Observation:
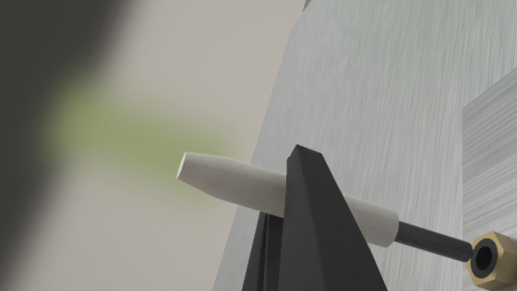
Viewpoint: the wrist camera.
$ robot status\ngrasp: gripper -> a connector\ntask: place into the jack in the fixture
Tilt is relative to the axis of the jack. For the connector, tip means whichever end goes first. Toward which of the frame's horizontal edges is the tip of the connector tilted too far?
Toward the top edge
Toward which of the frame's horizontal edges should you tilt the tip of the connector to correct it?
Toward the bottom edge
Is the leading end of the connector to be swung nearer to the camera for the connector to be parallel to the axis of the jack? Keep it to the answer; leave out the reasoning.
Yes
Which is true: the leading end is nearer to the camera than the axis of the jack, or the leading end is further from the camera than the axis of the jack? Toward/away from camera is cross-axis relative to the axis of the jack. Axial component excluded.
Further
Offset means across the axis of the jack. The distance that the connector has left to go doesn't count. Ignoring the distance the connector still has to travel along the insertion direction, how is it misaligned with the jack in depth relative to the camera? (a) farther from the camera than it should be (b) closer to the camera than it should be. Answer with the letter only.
a
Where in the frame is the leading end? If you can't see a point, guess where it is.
(468, 252)
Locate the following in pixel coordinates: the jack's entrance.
(483, 258)
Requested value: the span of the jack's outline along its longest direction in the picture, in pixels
25
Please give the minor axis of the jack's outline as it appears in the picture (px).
16
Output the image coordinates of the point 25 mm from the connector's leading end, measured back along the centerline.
(355, 218)
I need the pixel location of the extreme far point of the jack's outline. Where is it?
(476, 255)
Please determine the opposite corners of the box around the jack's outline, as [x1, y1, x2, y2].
[475, 246, 492, 270]
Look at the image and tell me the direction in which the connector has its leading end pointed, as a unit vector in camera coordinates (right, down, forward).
[0.91, 0.32, 0.26]
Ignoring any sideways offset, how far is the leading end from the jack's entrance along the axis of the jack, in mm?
3.1 mm
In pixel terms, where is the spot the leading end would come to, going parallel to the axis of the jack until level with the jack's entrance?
(481, 257)
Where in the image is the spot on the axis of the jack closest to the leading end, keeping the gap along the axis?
(470, 253)
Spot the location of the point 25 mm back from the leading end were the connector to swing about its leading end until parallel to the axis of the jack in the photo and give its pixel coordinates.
(354, 211)
